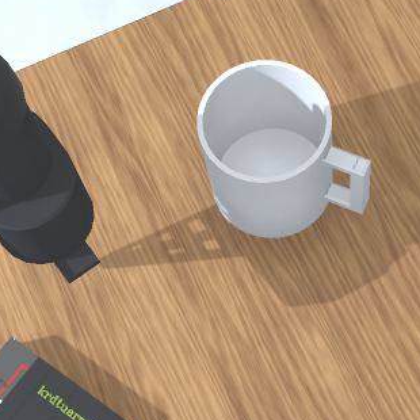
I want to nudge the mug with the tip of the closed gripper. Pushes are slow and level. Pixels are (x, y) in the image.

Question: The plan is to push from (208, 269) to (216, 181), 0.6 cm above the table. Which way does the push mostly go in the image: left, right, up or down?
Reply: up

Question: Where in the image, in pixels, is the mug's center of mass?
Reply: (277, 159)

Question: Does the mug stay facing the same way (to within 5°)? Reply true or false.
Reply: false
